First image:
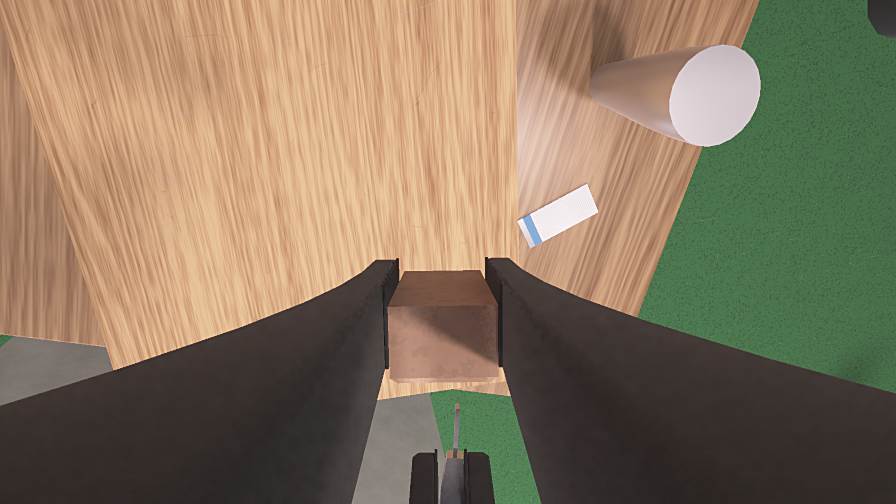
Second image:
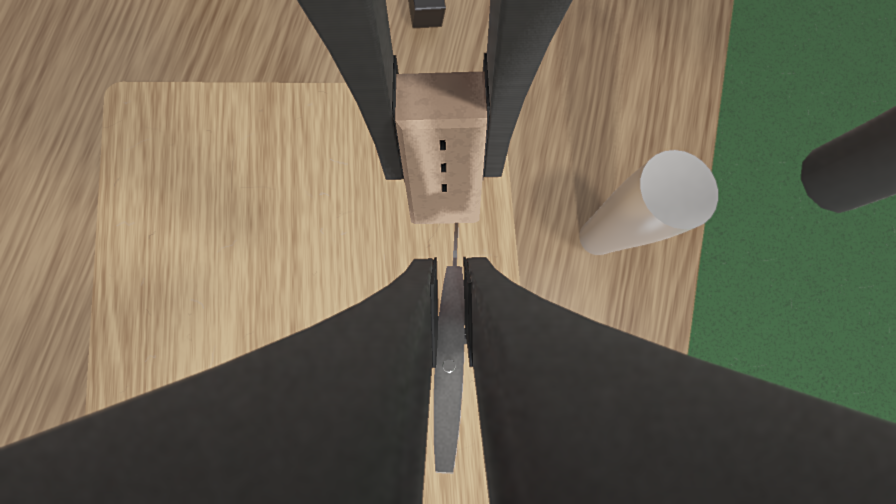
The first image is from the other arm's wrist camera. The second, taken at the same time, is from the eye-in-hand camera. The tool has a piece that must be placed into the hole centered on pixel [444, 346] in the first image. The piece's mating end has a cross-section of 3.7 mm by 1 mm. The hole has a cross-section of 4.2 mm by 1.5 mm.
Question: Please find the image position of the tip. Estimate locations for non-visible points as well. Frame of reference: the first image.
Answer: (457, 406)

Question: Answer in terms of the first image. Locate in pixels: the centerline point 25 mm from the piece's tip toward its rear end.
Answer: (452, 501)

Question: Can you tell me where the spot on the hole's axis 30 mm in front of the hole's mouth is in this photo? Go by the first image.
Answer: (446, 461)

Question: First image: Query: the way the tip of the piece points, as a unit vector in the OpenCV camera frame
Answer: [0.05, -0.99, -0.12]

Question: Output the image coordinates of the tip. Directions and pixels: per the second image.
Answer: (456, 225)

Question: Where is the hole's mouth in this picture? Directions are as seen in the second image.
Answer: (444, 188)

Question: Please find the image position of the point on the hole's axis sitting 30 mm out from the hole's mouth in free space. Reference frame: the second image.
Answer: (446, 287)

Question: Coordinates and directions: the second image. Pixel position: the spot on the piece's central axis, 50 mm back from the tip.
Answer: (446, 423)

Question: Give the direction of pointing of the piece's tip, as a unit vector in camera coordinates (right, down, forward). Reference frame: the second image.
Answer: [0.06, -0.90, 0.42]

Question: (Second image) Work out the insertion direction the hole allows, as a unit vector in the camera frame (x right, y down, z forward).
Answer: [-0.01, -0.90, 0.43]

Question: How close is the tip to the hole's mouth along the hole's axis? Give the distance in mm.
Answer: 14 mm

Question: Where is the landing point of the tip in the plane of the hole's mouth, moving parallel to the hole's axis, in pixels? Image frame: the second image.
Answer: (455, 180)

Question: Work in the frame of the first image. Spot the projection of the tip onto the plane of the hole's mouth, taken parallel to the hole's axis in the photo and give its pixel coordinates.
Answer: (457, 350)

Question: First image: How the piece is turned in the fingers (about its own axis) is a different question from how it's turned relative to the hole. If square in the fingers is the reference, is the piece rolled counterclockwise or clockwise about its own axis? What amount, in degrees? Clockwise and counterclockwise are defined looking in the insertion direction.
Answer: Unclear from this view: somewhere between 5° clockwise and 26° counterclockwise. A closer look or another angle would help.

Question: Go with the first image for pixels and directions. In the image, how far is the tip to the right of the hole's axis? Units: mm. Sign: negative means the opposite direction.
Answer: 3

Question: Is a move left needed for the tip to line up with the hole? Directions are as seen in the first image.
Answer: Yes

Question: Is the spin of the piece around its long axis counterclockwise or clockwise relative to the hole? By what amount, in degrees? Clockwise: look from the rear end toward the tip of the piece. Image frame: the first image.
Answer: Hard to tell from this view: somewhere between 15° clockwise and 16° counterclockwise. A closer look or another angle would help.

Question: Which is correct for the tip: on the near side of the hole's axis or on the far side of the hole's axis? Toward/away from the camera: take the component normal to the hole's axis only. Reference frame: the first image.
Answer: Near side

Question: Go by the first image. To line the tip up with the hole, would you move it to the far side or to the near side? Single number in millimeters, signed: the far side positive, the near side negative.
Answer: 3

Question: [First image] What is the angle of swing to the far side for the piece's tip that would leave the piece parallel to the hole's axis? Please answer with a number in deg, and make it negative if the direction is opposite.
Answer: 0

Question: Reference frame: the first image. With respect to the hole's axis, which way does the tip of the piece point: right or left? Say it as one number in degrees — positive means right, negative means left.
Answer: 4
